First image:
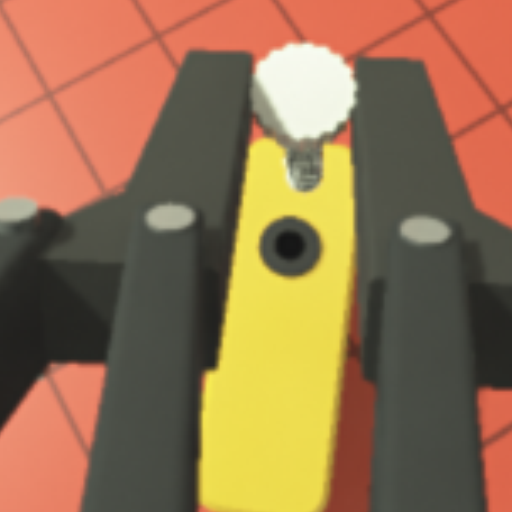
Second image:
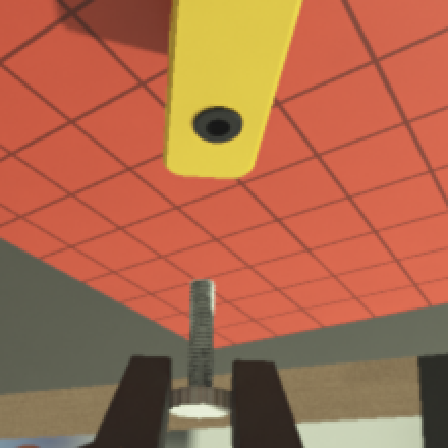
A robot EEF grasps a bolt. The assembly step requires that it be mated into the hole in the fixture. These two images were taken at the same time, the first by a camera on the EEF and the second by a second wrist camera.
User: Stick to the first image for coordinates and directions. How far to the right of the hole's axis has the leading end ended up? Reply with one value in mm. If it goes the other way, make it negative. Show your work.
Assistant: Leading end at (304, 176), hole at (289, 245)
Gap along the axis ≈ 44.0 mm
Pushed straight in, it lands at (303, 251)
Its miss has a component of 13.5 px to the right
Scale that way ≈ 4.96 px/mm
Offset = 13.5 / 4.96 = 2.7 mm
Answer: 2.7
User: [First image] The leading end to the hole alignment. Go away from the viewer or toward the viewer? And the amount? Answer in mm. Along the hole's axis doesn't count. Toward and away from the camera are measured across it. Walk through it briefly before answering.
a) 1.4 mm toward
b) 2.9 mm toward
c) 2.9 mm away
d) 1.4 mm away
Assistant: The first image: leading end at (304, 176), hole at (289, 245)
The second image: leading end at (202, 283), hole at (217, 128)
Let g be the gap along the axis, d the offset away from the first image's camera, and s the offset to the right in the first image
s ≈ 2.7 mm
In the first image it looks 11.0 mm out along the axis: 0.28 g + 0.96 d - 0.02 s = 11.0
In the second image it looks 33.7 mm out along the axis: 0.78 g + 0.62 d + 0.02 s = 33.7
Solving: g = 44.2 mm, d = -1.4 mm
Answer: d
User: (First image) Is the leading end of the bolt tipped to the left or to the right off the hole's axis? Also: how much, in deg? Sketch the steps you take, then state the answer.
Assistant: Leading end at (304, 176)
30 mm back along its center line: (302, 94)
If it were straight, that would be at (306, 100)
The difference has a component of 3.6 px to the left
At about 7.43 px/mm, that's 3.6 / 7.43 = 0.5 mm
Its back end leans asin(0.5 / 30) = 1° that way, so its leading end points to the right
Answer: 1 degree right
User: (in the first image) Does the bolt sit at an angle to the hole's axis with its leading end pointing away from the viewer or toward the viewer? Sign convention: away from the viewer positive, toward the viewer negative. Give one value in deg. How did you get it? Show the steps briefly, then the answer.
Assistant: If it were straight, the bolt would be seen about 20° from end-on
It's seen about 22° from end-on
Its back end leans 22 - 20 = 2° away from the viewer, so its leading end points toward the viewer
Answer: -2
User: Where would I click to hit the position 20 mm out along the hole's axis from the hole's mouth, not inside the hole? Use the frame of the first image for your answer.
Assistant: (289, 214)
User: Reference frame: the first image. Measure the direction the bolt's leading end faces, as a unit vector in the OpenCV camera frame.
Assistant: [0.07, 0.41, 0.91]
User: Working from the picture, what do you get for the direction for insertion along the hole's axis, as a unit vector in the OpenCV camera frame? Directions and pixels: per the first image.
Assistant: [0.05, 0.38, 0.92]
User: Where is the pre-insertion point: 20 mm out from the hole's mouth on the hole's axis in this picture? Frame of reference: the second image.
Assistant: (216, 197)
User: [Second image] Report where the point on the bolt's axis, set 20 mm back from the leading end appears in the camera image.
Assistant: (201, 364)
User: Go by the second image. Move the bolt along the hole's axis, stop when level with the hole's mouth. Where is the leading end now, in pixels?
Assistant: (207, 125)
